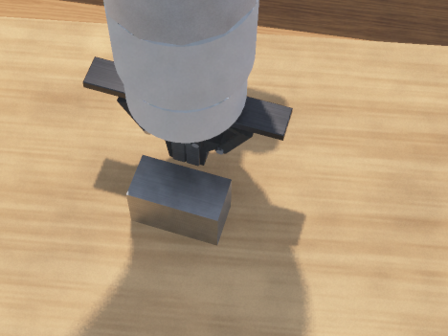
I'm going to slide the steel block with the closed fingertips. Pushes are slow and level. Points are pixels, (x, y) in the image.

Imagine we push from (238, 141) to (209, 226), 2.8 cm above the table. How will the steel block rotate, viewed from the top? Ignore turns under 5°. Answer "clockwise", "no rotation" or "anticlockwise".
clockwise
